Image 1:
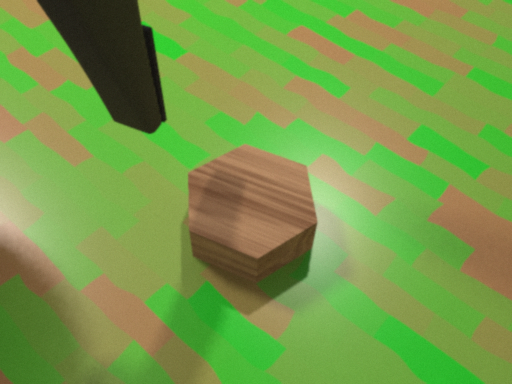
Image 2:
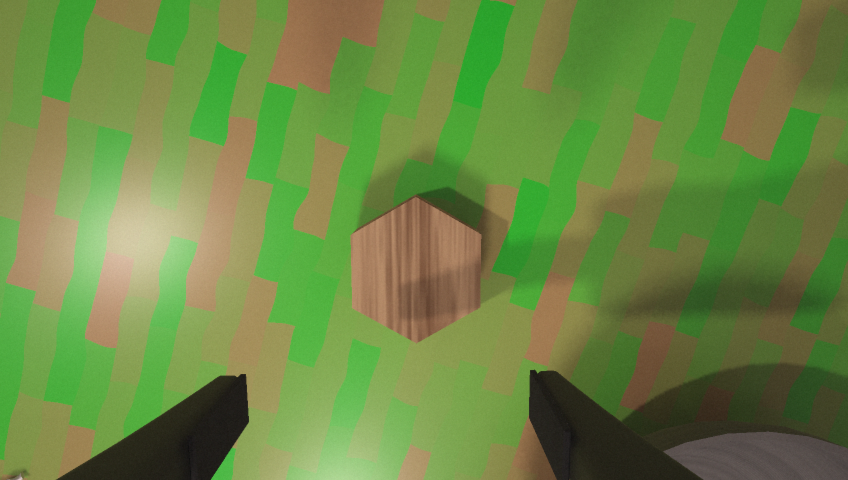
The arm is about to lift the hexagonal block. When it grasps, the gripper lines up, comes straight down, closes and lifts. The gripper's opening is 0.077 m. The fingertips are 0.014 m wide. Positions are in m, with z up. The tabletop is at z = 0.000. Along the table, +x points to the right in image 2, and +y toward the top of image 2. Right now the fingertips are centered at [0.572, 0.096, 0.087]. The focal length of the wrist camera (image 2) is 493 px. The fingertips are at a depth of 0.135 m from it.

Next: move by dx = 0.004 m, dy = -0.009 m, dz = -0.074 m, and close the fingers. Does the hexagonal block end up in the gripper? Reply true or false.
false
